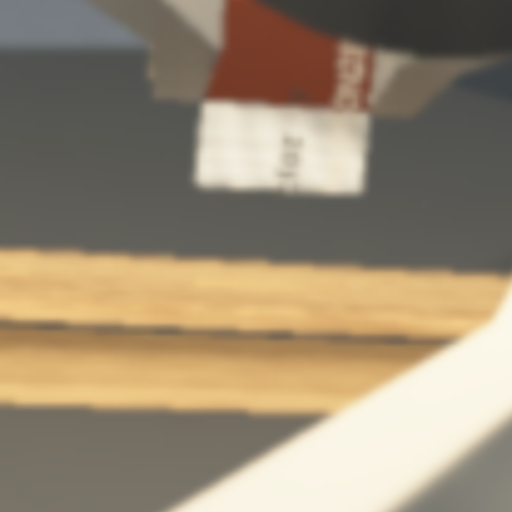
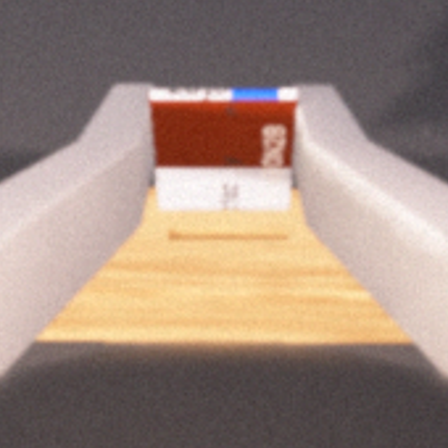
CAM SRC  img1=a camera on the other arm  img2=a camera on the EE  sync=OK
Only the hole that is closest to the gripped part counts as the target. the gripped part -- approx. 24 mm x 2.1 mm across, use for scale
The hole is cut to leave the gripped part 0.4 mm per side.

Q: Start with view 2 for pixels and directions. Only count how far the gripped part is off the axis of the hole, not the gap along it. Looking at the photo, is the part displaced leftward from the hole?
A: Yes

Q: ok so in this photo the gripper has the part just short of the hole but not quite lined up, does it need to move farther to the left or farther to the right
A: farther to the right

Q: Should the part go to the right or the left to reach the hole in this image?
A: The right

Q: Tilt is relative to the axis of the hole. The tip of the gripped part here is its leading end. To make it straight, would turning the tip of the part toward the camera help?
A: Yes

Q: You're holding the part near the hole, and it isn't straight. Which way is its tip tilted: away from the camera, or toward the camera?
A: away

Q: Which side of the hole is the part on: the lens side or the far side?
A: the lens side
